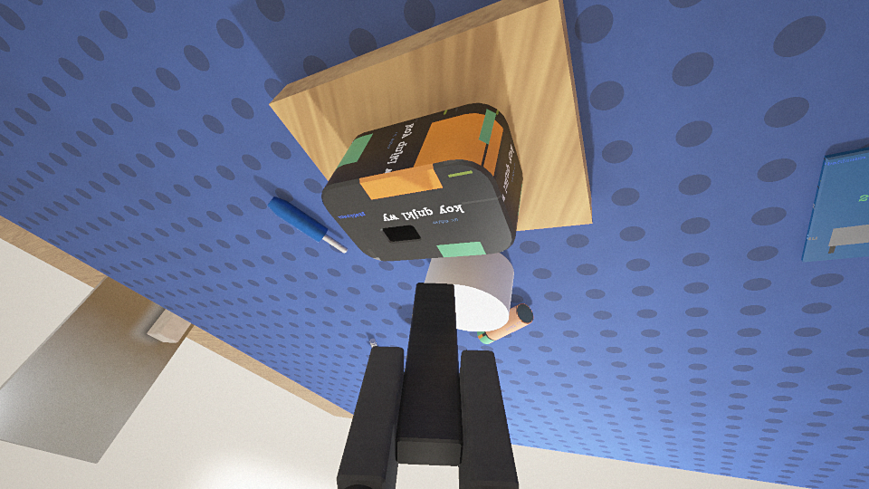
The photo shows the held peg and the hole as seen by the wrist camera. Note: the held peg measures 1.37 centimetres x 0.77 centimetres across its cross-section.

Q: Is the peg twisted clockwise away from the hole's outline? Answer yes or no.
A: Yes

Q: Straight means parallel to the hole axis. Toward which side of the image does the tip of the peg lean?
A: Left

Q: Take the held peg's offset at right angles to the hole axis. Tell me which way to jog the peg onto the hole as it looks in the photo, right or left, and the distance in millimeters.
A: Left, 19 millimeters

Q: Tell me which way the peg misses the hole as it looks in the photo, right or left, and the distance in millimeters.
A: Right, 19 millimeters

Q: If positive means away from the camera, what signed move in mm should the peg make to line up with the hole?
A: -2 mm

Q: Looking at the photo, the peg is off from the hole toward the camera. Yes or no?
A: No

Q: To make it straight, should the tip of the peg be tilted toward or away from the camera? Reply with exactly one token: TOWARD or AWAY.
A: TOWARD

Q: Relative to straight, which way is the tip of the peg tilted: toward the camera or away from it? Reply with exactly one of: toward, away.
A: away
